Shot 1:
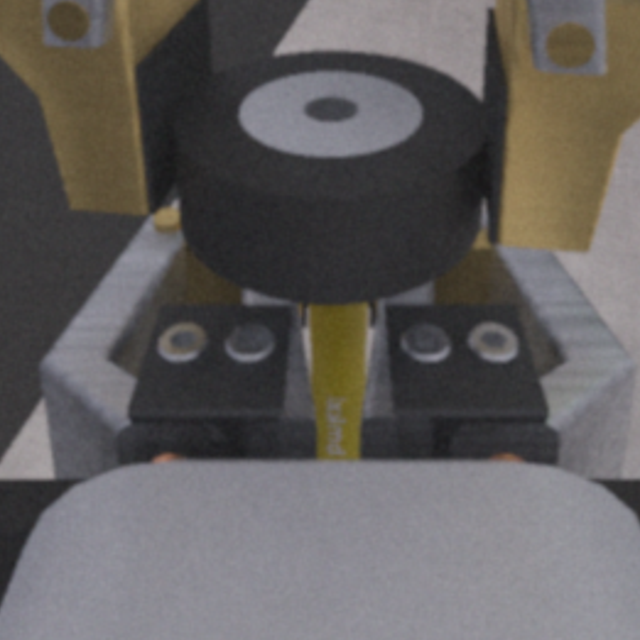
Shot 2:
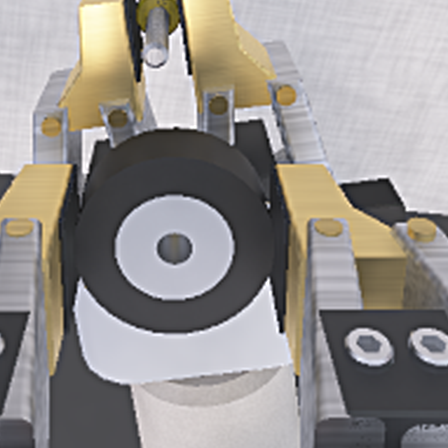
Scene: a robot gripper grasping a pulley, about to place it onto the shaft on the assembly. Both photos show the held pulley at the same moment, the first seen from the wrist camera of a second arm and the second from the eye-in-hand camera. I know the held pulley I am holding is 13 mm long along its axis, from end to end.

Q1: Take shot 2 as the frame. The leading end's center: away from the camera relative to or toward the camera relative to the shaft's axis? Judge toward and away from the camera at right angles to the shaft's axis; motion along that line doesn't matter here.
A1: away

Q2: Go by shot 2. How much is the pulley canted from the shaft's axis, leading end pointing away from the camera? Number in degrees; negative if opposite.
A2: -1
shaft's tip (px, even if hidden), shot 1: (338, 94)
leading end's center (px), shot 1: (331, 203)
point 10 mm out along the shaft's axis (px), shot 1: (338, 39)
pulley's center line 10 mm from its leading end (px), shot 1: (331, 133)
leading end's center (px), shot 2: (174, 210)
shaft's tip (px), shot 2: (155, 56)
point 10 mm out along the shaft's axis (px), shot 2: (153, 74)
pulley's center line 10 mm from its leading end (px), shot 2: (174, 238)
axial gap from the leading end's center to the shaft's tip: 0 mm
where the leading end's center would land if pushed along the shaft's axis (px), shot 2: (174, 209)
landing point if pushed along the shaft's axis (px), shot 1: (331, 206)
